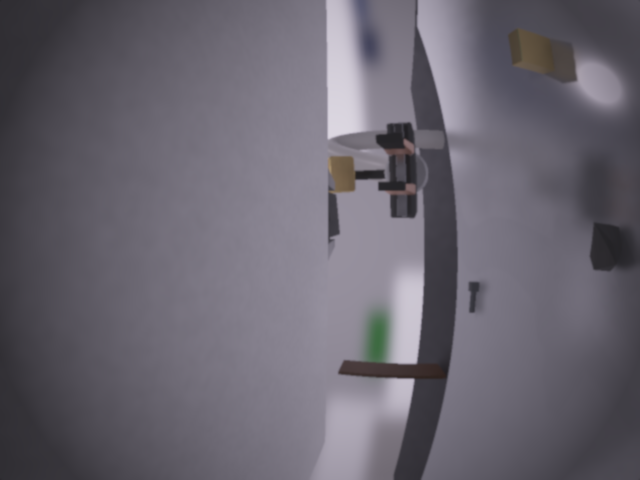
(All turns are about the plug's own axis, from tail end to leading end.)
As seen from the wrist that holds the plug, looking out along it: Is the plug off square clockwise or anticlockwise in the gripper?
anticlockwise
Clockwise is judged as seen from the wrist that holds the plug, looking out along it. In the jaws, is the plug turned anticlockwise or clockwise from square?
anticlockwise
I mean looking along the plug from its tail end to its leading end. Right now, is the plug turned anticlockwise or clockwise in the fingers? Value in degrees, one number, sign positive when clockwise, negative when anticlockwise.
-6
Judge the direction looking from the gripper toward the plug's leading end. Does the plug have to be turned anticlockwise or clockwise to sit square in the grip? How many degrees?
6 deg clockwise
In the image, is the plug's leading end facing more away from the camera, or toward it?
away
